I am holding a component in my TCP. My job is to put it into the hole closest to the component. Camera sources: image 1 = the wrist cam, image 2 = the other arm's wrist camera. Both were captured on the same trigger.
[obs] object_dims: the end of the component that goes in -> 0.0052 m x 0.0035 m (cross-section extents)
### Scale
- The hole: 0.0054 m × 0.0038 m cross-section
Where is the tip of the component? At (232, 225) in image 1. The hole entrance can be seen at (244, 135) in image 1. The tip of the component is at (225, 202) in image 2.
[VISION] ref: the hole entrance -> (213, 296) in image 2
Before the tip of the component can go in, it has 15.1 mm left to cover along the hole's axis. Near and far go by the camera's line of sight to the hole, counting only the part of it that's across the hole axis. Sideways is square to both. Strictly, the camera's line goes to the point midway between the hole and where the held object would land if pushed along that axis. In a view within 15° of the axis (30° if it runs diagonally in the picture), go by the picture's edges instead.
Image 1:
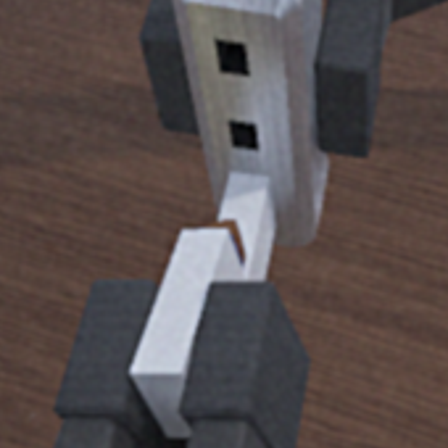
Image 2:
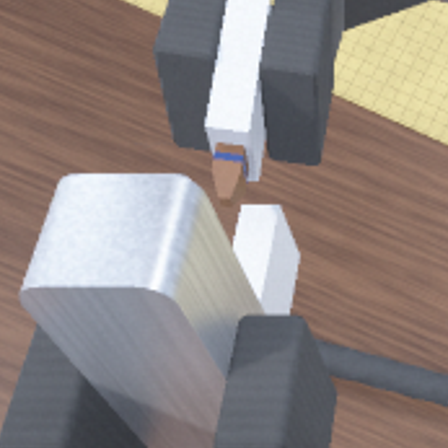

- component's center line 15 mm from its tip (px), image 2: (241, 106)
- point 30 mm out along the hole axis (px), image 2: (253, 120)
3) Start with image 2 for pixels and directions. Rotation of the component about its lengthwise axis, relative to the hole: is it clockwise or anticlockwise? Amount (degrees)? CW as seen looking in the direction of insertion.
12 degrees anticlockwise
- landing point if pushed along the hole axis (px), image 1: (253, 136)
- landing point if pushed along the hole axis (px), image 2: (203, 296)
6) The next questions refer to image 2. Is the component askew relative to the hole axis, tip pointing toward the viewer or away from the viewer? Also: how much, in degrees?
9 degrees away
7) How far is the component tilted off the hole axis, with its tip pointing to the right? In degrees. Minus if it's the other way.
3
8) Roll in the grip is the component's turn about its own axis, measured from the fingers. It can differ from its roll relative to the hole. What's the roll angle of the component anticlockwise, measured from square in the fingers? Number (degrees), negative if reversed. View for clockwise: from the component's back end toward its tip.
0
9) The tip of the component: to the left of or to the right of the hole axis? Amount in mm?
1.1 mm left
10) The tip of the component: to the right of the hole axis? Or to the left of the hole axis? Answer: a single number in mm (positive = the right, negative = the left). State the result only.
-1.1
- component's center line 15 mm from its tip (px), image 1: (204, 311)
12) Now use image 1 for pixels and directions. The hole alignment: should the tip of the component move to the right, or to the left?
left
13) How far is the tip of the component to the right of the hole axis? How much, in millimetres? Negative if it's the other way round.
1.1
